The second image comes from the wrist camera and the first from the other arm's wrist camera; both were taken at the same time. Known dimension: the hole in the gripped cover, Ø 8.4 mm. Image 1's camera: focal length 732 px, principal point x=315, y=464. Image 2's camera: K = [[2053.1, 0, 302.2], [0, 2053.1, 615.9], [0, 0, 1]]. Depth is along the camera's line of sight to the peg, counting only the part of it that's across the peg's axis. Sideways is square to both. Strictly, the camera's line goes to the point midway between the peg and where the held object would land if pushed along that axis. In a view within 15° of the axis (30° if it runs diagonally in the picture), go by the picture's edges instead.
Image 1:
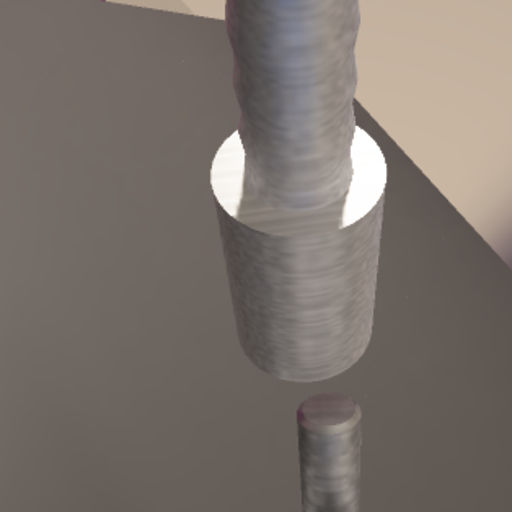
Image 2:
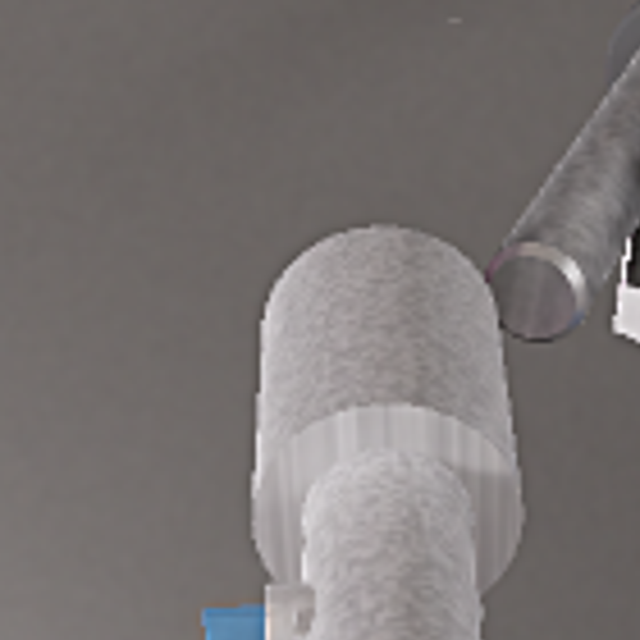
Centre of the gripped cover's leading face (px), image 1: x=304, y=326
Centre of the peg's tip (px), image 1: x=328, y=408
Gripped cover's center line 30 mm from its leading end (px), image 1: x=296, y=118
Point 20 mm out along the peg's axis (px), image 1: x=325, y=256
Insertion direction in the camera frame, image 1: [0.03, 0.73, 0.68]
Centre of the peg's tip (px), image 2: x=531, y=297
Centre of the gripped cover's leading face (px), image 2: x=380, y=332
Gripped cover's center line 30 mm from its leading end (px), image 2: x=389, y=574
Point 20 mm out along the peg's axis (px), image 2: x=447, y=427
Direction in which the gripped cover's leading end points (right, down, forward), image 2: [0.01, -0.60, 0.80]
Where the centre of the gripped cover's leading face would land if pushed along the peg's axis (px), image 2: x=406, y=298
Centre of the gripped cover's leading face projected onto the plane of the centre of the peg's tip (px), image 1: x=306, y=364
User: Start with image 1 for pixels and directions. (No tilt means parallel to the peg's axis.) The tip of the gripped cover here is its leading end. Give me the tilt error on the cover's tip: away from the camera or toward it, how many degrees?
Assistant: Away from the camera, 20°
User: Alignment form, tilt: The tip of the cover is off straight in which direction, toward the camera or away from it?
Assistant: The tip is off straight by 20° away from the camera.
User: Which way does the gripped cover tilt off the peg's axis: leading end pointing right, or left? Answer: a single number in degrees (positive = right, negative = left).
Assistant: -1
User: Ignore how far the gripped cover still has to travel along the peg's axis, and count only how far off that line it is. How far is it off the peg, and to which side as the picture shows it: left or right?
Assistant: 2.6 mm to the left
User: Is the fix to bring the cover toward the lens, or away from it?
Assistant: Toward the lens, 9.3 mm.
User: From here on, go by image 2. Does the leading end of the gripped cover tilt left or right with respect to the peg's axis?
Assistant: Left
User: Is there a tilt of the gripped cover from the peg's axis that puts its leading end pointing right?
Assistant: No
